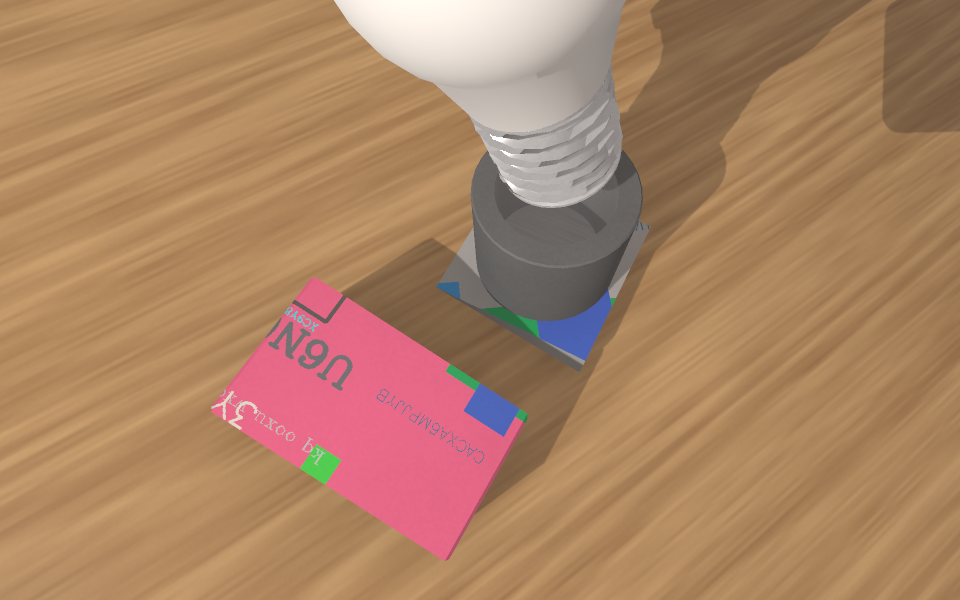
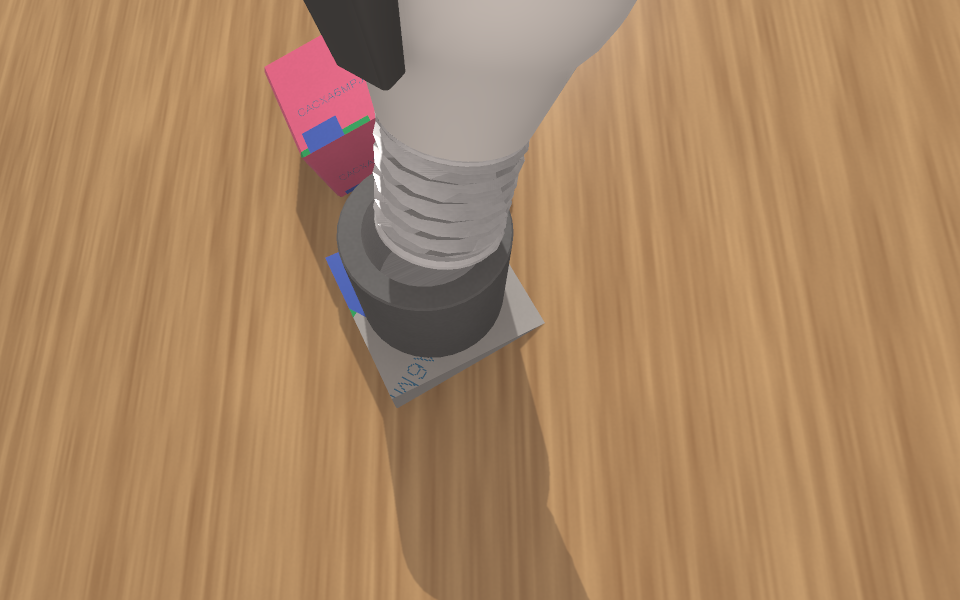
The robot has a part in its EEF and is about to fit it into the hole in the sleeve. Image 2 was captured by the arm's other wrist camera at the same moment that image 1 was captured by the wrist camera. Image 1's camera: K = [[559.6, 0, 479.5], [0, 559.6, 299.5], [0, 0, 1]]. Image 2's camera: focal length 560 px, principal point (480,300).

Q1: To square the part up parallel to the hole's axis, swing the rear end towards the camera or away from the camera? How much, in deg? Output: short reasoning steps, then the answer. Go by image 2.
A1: If it were straight, the part would be seen about 31° from end-on
It's seen about 45° from end-on
Its rear end leans 45 - 31 = 14° away from the camera, so its leading end points towards the camera
So: 14 degrees towards
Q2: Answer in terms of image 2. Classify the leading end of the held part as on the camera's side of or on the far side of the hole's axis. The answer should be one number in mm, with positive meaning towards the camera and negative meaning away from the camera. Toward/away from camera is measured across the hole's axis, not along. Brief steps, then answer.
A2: Image 2: leading end at (438,222), hole at (425,228)
Image 1: leading end at (559,156), hole at (556,190)
Let g be the gap along the axis, d the offset away from image 2's camera, and s the offset to the right in image 2
s ≈ 2.8 mm
In image 2 it looks 0.8 mm out along the axis: 0.51 g + 0.86 d - 0.02 s = 0.8
In image 1 it looks 6.9 mm out along the axis: 0.56 g - 0.65 d + 0.52 s = 6.9
Solving: g = 6.4 mm, d = -2.8 mm
So: 2.8
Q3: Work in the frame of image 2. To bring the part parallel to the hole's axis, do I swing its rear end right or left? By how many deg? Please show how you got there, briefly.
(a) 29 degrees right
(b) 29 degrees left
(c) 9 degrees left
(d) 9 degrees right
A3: Leading end at (438,222)
30 mm back along its center line: (459,85)
If it were straight, that would be at (430,116)
The difference has a component of 33.0 px right
At about 6.67 px/mm, that's 33.0 / 6.67 = 4.9 mm
Its rear end leans asin(4.9 / 30) = 9° that way, so its leading end points left
So: c
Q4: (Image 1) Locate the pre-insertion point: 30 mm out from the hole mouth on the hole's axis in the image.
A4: (573,87)
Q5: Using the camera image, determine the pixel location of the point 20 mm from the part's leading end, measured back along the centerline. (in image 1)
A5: (538,90)
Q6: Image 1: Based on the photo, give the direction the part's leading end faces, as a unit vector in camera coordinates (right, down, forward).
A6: [0.31, 0.34, 0.89]
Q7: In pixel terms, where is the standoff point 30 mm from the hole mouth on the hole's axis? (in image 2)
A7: (413,132)
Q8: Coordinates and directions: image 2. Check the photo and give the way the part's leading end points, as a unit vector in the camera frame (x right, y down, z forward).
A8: [-0.16, 0.60, 0.79]
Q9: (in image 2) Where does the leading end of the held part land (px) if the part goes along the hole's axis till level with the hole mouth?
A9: (440,238)
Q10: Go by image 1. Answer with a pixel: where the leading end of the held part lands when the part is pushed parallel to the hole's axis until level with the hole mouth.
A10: (556,174)
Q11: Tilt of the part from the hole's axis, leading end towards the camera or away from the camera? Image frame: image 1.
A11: away
